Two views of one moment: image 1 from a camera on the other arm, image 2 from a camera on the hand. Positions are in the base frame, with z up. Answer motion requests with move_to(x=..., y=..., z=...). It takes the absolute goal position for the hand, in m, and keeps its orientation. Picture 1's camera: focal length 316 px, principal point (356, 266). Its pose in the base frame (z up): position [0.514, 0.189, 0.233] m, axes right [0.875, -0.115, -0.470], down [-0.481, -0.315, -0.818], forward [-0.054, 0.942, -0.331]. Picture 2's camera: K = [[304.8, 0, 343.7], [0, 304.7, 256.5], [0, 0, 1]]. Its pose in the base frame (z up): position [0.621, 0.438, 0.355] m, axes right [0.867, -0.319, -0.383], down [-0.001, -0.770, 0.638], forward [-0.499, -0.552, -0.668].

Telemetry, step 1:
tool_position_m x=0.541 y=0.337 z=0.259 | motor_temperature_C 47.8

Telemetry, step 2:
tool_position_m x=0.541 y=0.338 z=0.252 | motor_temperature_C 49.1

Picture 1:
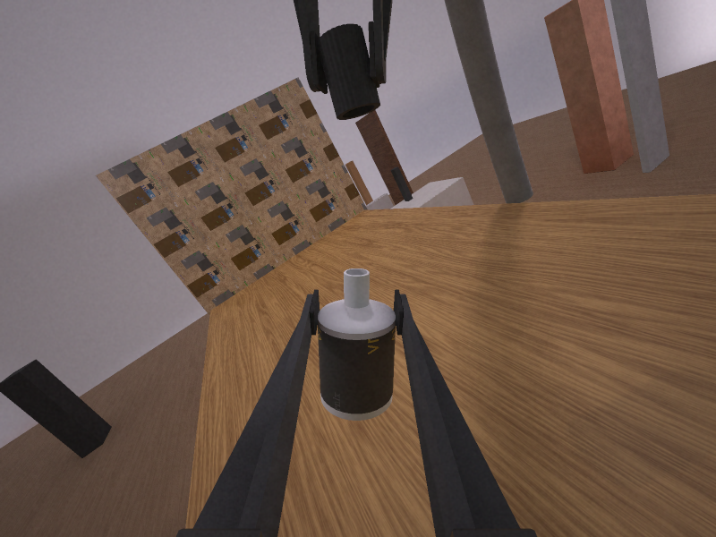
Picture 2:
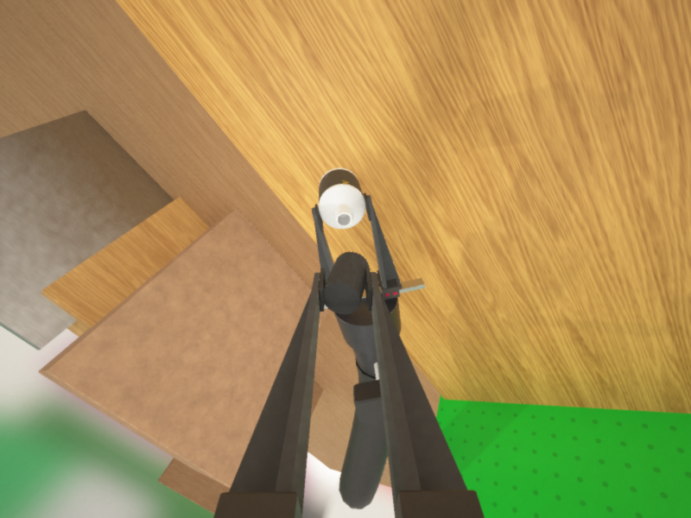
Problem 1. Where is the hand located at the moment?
x=0.541 y=0.338 z=0.252
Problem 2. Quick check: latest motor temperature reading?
49.1 C
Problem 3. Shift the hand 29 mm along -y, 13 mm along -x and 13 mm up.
move_to(x=0.528, y=0.309, z=0.265)
